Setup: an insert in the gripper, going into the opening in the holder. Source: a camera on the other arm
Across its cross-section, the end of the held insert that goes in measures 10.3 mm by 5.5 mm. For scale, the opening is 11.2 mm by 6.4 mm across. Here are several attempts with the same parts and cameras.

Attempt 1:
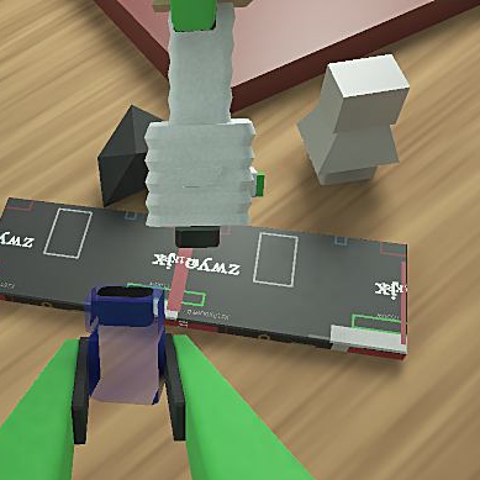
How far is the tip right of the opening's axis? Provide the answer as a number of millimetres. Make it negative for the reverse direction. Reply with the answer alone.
+15.8
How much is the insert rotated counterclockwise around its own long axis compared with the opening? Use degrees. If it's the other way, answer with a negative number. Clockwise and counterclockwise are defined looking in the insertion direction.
+6.6
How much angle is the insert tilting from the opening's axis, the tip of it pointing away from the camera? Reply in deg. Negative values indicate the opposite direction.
0.0
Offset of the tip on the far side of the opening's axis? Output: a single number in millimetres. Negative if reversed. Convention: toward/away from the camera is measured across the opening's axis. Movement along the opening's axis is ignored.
+28.7
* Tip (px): [197, 245]
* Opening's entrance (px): [125, 291]
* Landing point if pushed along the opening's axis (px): [197, 252]

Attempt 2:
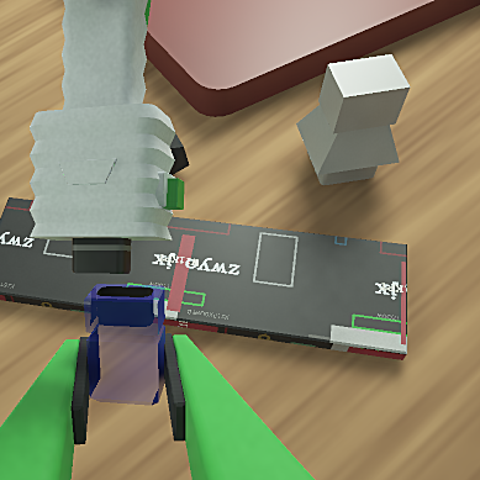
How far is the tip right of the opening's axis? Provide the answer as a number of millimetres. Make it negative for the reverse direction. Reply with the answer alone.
-4.5
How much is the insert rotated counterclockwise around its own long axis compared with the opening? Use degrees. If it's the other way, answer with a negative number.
-7.2
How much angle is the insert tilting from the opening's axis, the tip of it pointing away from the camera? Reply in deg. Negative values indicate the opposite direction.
-16.4
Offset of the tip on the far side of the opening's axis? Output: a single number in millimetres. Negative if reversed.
-9.3
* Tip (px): [101, 273]
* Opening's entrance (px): [125, 291]
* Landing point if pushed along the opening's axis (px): [102, 308]

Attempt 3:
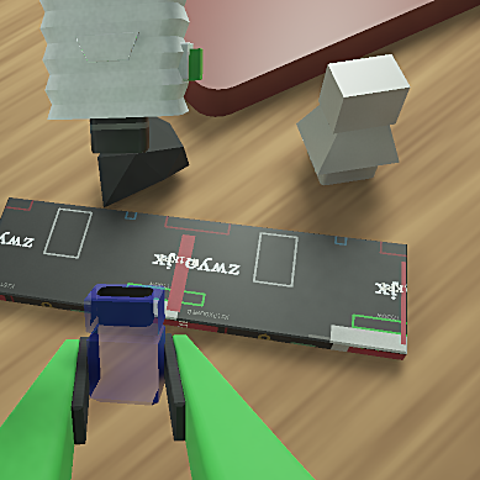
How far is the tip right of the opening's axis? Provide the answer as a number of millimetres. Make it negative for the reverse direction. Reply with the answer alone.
0.0
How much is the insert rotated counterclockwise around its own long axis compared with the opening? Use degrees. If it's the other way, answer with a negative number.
0.0
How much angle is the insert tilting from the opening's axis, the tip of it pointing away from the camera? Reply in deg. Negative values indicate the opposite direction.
0.0
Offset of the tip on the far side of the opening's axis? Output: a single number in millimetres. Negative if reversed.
0.0
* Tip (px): [120, 151]
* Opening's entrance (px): [125, 291]
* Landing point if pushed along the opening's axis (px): [125, 291]

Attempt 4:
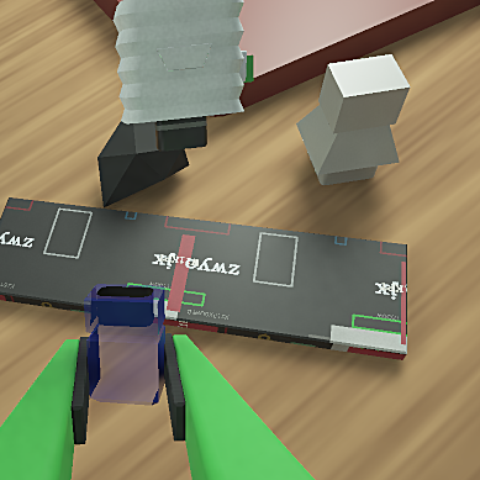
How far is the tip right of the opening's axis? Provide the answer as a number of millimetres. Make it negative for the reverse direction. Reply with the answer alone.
+12.0
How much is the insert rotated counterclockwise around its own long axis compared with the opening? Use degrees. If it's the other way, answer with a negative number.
+16.9
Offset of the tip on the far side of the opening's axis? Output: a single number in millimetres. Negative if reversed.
+18.8
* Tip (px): [181, 147]
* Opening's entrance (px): [125, 291]
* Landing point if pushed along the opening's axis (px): [180, 264]

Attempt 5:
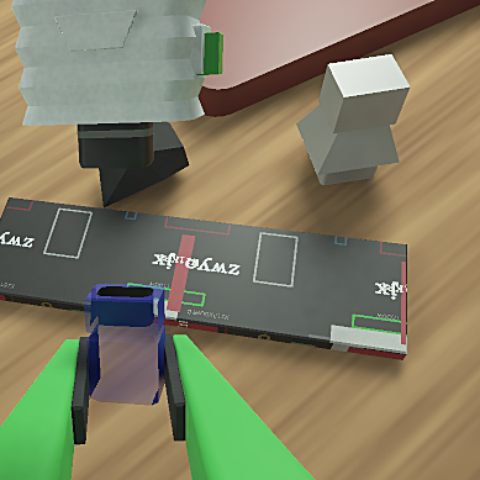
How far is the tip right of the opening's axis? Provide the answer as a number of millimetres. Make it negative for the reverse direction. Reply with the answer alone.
-0.7
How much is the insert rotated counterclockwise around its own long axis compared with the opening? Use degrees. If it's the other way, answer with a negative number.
-2.8
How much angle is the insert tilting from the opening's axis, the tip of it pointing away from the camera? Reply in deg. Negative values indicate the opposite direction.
0.0
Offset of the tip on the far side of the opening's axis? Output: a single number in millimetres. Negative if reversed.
-26.4
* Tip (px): [116, 165]
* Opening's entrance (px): [125, 291]
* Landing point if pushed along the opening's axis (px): [122, 342]

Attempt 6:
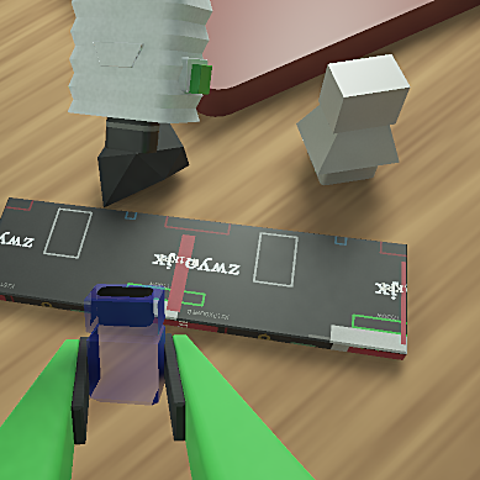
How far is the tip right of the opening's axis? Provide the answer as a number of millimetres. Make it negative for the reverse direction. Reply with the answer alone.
+2.0
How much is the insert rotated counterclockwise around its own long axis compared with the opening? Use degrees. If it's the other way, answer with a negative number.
-19.7
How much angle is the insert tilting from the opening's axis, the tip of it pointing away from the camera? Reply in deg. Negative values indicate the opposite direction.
+0.3
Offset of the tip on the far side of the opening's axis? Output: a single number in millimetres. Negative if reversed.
+11.9
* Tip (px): [130, 150]
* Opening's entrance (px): [125, 291]
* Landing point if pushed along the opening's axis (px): [134, 274]

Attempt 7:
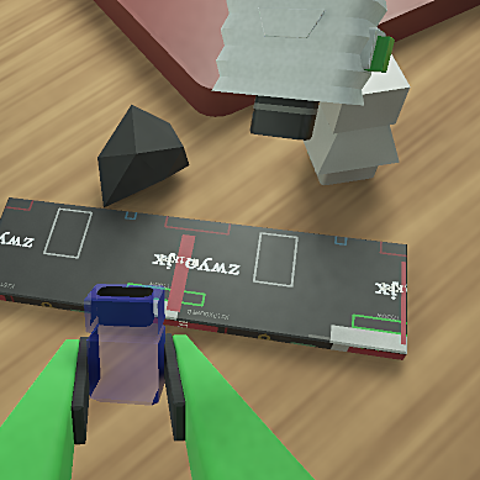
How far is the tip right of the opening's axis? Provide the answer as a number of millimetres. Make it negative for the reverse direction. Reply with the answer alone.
+28.3
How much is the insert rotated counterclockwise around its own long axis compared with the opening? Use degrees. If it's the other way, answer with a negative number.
-17.6
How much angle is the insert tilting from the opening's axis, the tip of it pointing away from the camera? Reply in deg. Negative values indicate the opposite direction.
-1.3
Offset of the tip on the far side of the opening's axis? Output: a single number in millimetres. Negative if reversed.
-0.1
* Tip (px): [280, 136]
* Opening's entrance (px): [125, 291]
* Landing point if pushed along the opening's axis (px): [269, 291]
